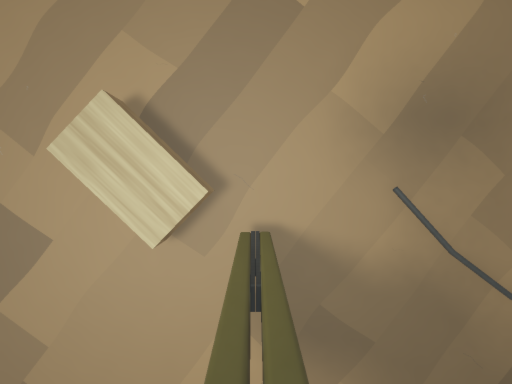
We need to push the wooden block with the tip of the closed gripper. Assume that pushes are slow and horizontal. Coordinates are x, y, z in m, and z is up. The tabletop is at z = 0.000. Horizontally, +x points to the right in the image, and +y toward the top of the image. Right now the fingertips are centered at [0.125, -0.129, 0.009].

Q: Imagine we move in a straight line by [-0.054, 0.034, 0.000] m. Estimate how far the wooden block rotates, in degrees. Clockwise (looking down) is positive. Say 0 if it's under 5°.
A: 0

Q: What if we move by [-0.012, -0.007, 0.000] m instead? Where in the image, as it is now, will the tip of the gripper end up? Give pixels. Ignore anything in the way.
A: [235, 254]

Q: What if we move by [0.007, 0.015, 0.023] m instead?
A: [269, 223]
